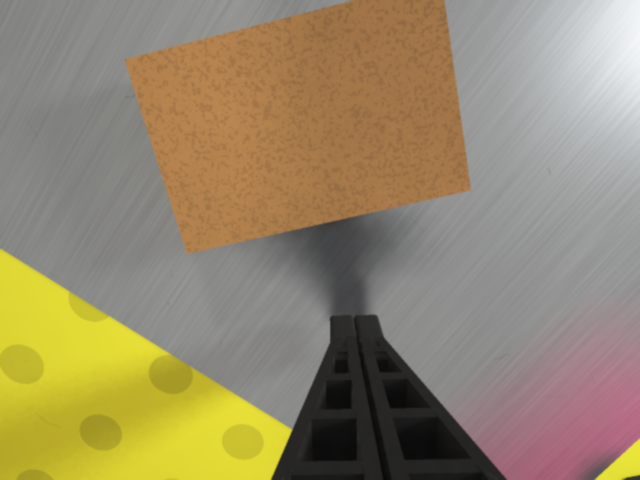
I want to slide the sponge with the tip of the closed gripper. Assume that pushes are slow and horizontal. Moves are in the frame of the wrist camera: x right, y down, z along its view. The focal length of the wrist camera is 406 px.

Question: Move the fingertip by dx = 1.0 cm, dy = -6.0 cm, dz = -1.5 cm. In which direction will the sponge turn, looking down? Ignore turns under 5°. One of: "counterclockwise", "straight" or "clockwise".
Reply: counterclockwise

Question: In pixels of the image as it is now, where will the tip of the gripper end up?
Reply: (387, 168)
